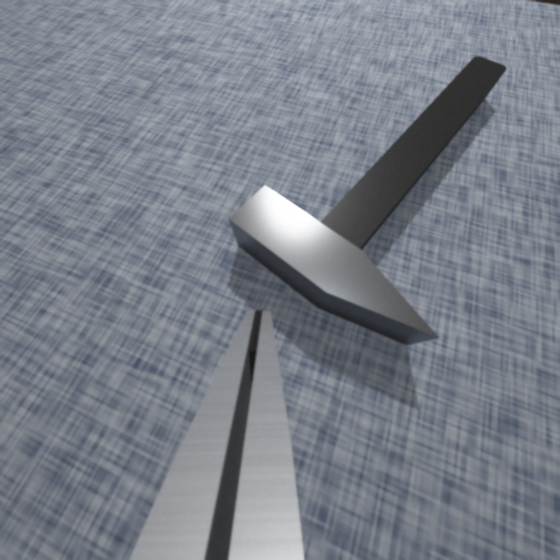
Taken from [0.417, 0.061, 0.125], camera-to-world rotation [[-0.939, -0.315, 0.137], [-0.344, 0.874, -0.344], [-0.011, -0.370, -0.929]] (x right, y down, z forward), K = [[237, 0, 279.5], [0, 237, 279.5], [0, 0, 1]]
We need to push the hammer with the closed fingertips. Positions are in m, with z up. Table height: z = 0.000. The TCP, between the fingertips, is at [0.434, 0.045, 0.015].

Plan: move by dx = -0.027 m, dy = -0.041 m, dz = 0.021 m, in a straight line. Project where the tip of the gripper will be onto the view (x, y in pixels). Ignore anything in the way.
[351, 248]

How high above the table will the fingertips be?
0.035 m

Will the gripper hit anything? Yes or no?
Yes

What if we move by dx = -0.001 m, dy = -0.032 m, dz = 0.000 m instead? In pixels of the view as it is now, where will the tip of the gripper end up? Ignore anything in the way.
[284, 267]

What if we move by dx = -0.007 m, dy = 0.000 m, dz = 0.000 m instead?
[274, 332]
